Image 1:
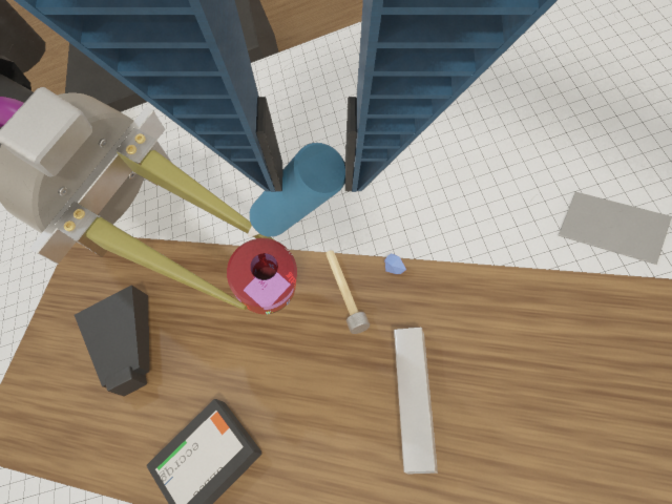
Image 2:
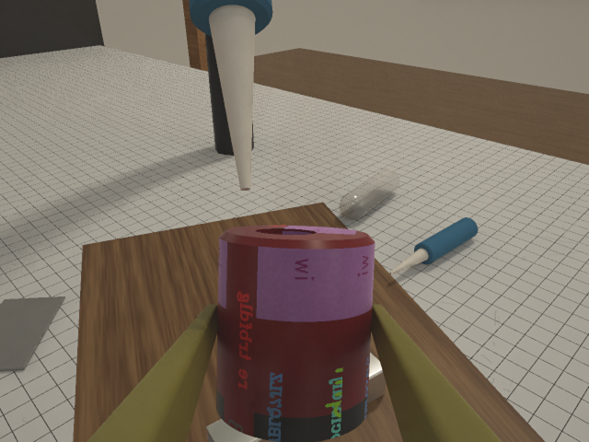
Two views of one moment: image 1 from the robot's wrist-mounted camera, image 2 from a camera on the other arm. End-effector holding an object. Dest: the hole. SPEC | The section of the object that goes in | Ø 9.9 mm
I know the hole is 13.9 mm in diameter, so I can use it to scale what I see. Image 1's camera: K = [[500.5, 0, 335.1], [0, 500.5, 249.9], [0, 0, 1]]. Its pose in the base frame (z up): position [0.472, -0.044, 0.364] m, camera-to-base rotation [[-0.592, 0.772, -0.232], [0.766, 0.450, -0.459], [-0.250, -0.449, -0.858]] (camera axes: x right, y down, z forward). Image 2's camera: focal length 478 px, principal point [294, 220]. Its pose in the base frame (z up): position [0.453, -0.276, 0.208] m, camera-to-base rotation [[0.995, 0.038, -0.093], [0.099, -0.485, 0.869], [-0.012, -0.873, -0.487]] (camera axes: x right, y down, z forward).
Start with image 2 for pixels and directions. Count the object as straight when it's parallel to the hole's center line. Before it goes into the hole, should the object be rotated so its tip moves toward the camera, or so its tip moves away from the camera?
It should be rotated so its tip moves away from the camera.
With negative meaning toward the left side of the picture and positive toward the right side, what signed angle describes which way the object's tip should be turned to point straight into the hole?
-6°
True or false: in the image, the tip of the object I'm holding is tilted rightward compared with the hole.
True
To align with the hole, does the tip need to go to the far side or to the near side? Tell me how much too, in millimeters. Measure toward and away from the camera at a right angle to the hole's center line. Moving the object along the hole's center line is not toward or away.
far side, 12.7 mm
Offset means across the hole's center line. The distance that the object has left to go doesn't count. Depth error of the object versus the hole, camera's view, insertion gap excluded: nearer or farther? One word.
nearer
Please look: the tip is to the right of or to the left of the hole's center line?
left
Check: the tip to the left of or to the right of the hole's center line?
left
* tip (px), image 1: [249, 235]
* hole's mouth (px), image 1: [264, 266]
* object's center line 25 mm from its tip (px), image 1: [262, 223]
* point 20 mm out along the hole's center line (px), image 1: [262, 258]
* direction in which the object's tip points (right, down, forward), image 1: [-0.38, 0.18, 0.91]
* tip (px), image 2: [245, 189]
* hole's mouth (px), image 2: [286, 231]
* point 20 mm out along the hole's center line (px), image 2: [288, 142]
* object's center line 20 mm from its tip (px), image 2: [238, 95]
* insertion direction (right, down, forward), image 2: [-0.03, 1.00, 0.08]
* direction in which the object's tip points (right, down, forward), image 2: [0.10, 0.98, -0.19]
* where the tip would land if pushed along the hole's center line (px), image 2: [244, 236]
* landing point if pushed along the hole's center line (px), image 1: [250, 239]
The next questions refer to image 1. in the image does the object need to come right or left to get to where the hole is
right
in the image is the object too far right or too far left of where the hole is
too far left
